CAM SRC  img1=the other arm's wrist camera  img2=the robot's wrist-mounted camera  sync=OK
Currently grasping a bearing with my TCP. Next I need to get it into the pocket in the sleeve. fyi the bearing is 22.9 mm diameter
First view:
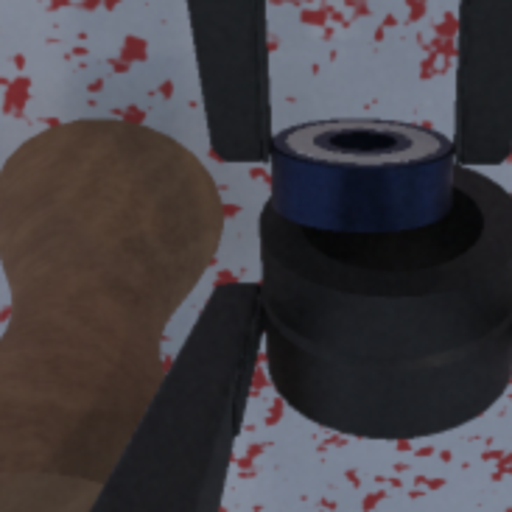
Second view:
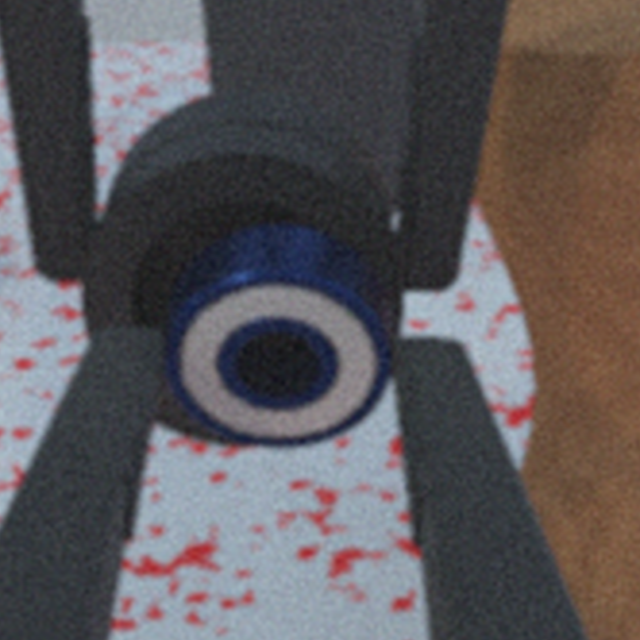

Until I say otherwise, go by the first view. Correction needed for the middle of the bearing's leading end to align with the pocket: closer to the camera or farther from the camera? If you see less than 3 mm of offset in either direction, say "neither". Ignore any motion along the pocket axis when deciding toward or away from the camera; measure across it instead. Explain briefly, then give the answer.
The first view: leading end at (361, 201), pocket at (392, 218)
The second view: leading end at (280, 316), pocket at (243, 305)
Let g be the gap along the axis, d the offset away from the first view's camera, and s the offset to the right in the first view
s ≈ -4.0 mm
In the first view it looks 2.2 mm out along the axis: 0.85 g + 0.53 d + 0.01 s = 2.2
In the second view it looks 0.8 mm out along the axis: 0.42 g + 0.91 d + 0.06 s = 0.8
Solving: g = 2.7 mm, d = -0.1 mm
Final answer: neither

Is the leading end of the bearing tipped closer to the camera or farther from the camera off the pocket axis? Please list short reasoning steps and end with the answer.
Leading end at (361, 201)
10 mm back along its center line: (363, 125)
If it were straight, that would be at (361, 131)
The difference has a component of 8.4 px farther from the camera
At about 3.78 px/mm, that's 8.4 / 3.78 = 2.2 mm
Its rear end leans asin(2.2 / 10) = 13° that way, so its leading end points closer to the camera
Final answer: Closer
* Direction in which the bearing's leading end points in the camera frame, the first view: [-0.04, 0.95, 0.31]
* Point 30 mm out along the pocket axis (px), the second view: (231, 449)
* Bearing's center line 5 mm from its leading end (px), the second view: (278, 346)
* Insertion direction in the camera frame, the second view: [-0.01, -0.36, 0.93]
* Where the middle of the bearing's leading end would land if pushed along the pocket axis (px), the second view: (280, 305)
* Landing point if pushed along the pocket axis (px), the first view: (361, 219)

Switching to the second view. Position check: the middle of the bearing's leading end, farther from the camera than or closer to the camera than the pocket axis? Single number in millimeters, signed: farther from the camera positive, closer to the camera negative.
-0.3

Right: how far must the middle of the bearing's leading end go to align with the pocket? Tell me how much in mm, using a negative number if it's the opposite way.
-3.9

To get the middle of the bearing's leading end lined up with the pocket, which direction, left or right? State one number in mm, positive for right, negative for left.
-3.9
